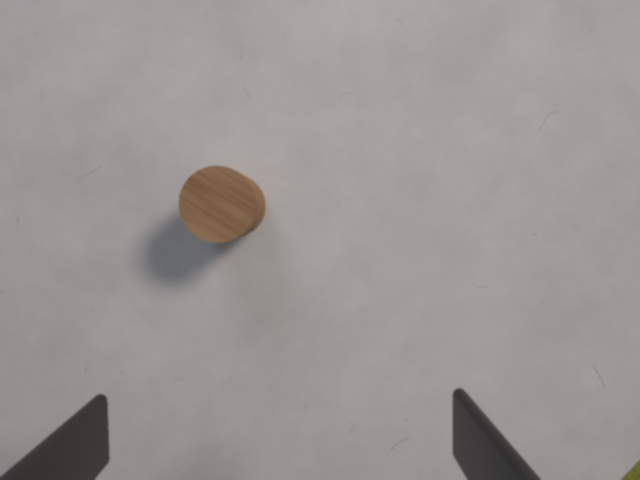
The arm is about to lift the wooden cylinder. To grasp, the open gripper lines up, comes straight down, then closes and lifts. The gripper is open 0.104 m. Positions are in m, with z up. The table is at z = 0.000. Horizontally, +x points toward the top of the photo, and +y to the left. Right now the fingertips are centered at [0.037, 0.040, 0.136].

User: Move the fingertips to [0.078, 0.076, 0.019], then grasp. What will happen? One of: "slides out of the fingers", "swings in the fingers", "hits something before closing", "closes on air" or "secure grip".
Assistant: slides out of the fingers

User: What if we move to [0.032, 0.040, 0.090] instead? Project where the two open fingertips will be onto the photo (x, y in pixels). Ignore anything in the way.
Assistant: [157, 388] and [416, 383]
